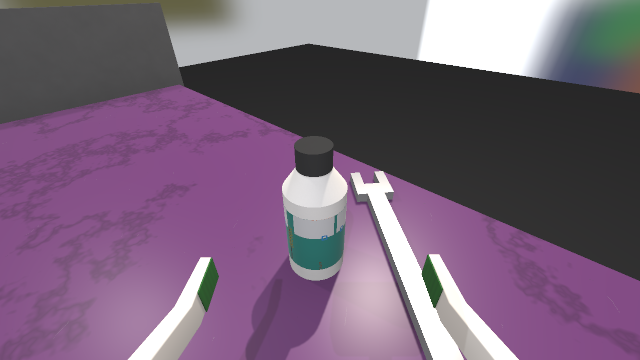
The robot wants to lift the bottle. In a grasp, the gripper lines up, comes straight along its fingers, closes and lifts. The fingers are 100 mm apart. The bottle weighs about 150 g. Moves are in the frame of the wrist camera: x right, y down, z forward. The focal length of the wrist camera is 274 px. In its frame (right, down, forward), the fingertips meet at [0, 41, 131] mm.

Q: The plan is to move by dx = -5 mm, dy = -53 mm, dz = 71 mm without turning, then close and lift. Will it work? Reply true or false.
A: true

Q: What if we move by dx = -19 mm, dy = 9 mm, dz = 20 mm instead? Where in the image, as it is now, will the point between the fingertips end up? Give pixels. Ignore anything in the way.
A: [284, 270]

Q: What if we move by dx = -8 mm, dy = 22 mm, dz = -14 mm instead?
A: [301, 327]
